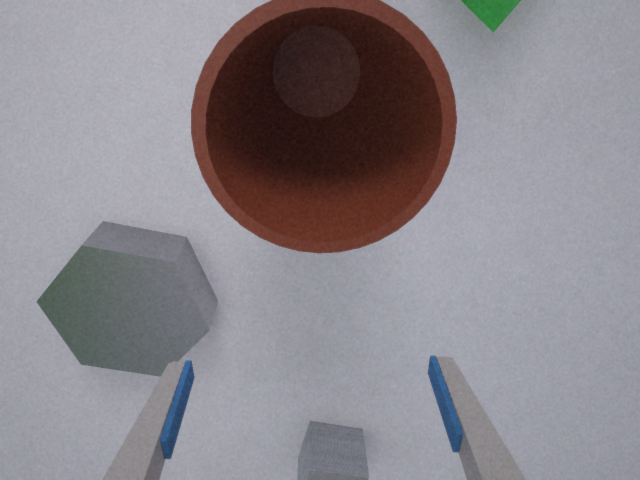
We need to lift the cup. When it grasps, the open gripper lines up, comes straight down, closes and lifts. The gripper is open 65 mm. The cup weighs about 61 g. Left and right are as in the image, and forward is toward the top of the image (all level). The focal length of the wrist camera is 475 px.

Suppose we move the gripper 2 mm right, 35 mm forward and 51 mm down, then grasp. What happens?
It slips out as the fingers close.

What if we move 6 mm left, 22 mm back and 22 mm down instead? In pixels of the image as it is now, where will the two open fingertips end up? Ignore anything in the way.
[197, 371] and [389, 367]
